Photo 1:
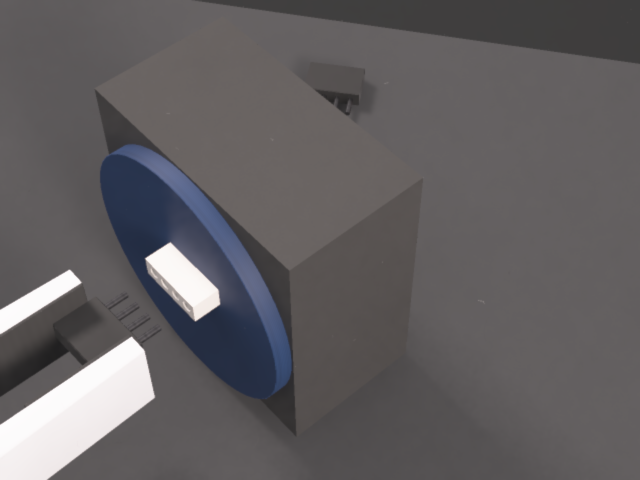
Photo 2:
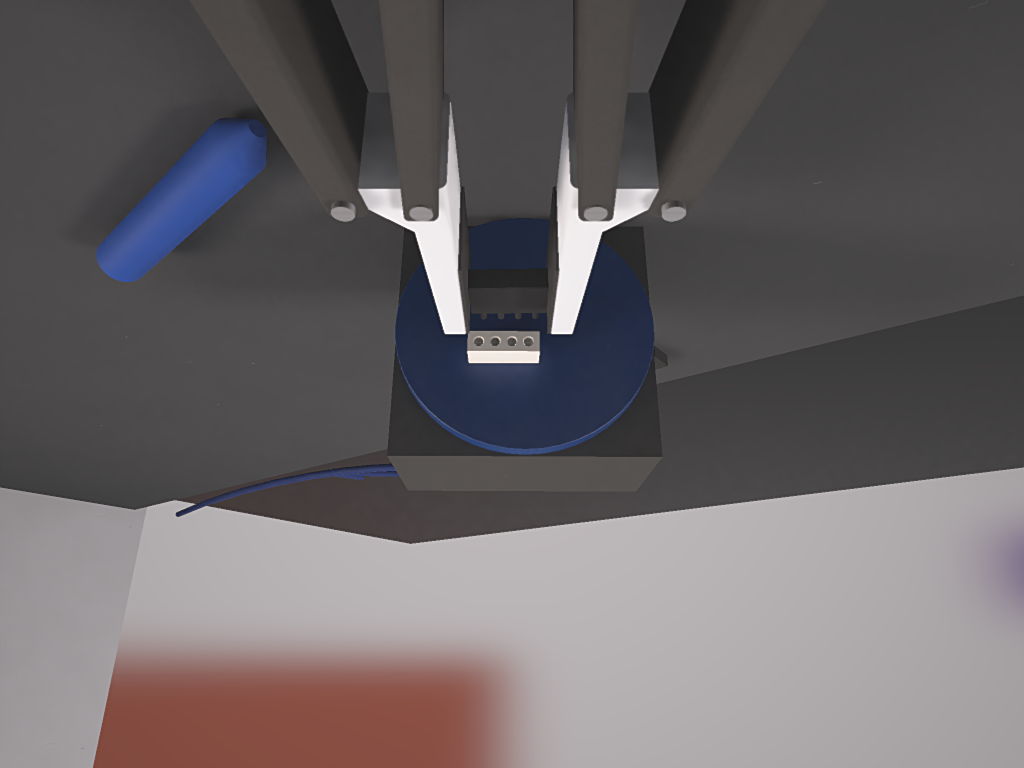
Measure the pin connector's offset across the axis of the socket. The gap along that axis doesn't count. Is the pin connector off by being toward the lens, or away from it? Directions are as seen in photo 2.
Away from the lens, 4.0 mm.
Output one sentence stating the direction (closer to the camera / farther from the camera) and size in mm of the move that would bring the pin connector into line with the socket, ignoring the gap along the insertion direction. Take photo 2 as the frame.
Move it 4.0 mm closer to the camera.
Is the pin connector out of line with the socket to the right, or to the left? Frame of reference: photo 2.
right
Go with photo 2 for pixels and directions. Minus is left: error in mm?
1.9 mm
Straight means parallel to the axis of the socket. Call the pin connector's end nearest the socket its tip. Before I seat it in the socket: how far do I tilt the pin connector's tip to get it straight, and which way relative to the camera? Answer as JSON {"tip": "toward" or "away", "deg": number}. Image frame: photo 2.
{"tip": "toward", "deg": 2}
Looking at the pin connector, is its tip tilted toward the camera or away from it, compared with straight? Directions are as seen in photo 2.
away
